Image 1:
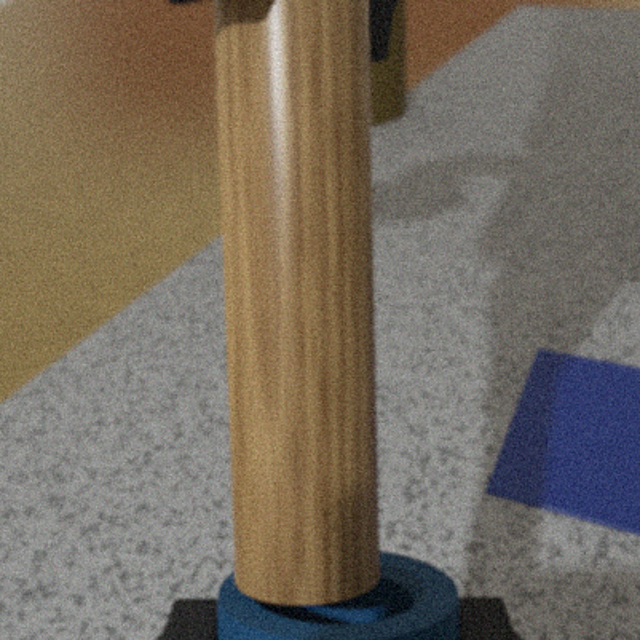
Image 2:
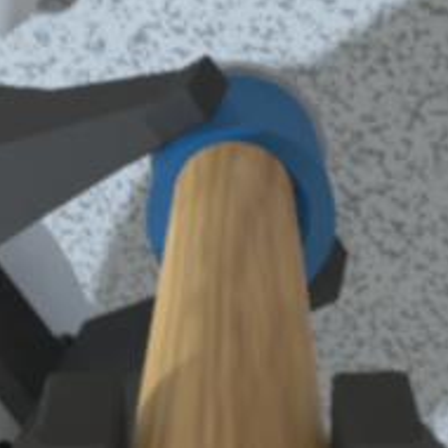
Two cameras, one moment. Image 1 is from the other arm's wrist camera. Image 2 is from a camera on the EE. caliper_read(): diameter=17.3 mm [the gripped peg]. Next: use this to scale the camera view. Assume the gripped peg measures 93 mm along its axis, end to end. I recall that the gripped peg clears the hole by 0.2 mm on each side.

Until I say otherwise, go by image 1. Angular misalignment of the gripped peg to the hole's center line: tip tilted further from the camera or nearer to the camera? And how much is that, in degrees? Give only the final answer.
0°
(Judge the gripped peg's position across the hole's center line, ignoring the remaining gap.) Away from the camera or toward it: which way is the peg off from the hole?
away
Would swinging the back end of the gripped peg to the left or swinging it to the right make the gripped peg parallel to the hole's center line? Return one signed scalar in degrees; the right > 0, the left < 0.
1
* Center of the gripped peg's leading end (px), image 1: (307, 574)
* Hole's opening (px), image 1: (338, 587)
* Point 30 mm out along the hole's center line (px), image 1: (336, 332)
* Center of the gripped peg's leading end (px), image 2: (233, 198)
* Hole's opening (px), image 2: (241, 219)
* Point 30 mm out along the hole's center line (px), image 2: (245, 315)
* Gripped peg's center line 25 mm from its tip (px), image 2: (232, 271)
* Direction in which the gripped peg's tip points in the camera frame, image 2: [0.03, -0.18, 0.98]
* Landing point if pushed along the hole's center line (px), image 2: (233, 195)
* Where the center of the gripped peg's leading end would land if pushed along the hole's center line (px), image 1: (307, 583)
